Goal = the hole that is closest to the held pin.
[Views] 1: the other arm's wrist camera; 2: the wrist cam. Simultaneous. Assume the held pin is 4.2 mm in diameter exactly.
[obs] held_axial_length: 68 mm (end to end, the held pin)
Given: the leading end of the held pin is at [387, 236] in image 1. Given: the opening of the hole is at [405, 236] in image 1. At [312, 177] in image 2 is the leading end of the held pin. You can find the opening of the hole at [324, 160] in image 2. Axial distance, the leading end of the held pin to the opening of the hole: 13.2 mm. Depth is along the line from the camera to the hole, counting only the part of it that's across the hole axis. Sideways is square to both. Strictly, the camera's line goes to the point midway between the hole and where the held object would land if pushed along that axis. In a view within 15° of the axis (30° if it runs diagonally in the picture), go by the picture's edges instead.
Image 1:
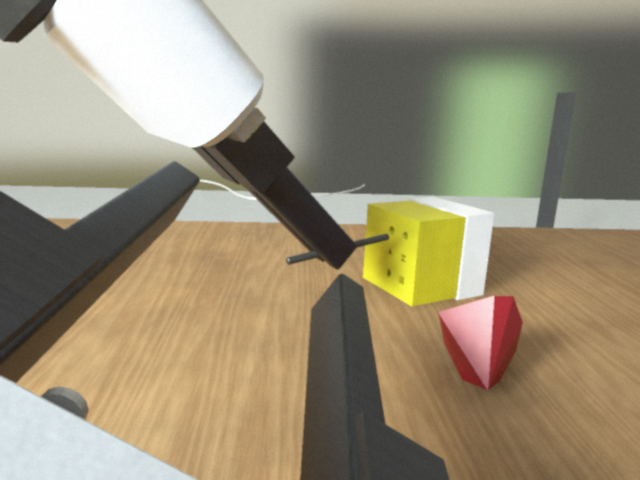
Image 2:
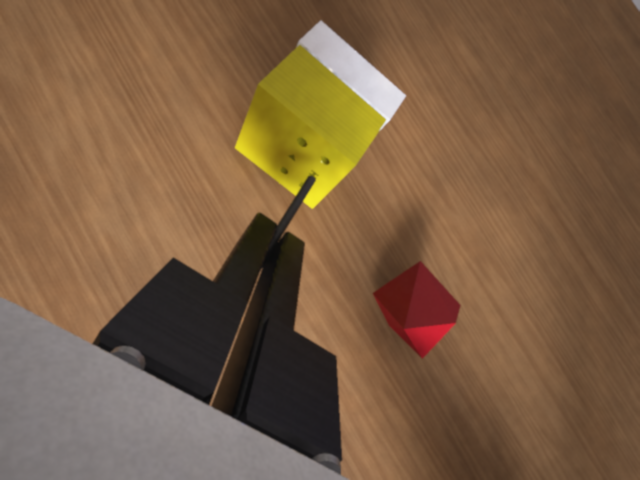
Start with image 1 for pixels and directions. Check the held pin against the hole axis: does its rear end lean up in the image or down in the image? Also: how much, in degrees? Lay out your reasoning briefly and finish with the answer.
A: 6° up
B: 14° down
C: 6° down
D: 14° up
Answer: Tip at [387, 236]
50 mm back along its center line: [316, 254]
If it were straight, that would be at [313, 244]
The difference has a component of 9.5 px down in the image
At about 1.82 px/mm, that's 9.5 / 1.82 = 5.2 mm
Its rear end leans asin(5.2 / 50) = 6° that way, so its tip points up in the image
Final answer: C
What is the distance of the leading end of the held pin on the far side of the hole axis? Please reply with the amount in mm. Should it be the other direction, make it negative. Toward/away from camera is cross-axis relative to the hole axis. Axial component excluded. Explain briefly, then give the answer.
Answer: Image 1: tip at [387, 236], hole at [405, 236]
Image 2: tip at [312, 177], hole at [324, 160]
Let g be the gap along the axis, d the offset away from image 1's camera, and s the offset downward in image 1
s ≈ -0.9 mm
In image 1 it looks 10.4 mm out along the axis: 0.8 g + 0.6 d = 10.4
In image 2 it looks 0.1 mm across the axis (right is positive): -0.96 d + 0.28 s = 0.1
Solving: g = 13.3 mm, d = -0.4 mm
Final answer: -0.4
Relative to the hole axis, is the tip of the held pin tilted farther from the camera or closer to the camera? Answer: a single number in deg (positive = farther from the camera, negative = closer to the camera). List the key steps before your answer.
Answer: If it were straight, the held pin would be seen about 55° from end-on
It's seen about 53° from end-on
Its rear end leans 55 - 53 = 2° closer to the camera, so its tip points farther from the camera
Final answer: 2
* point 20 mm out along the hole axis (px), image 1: [378, 239]
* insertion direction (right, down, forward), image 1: [0.88, -0.10, 0.46]
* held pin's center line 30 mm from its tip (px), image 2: [280, 228]
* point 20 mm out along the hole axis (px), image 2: [304, 188]
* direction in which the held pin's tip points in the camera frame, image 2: [0.45, -0.80, 0.39]
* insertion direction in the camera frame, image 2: [0.48, -0.74, 0.48]
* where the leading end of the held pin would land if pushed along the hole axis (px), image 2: [325, 160]
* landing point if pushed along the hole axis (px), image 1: [405, 234]
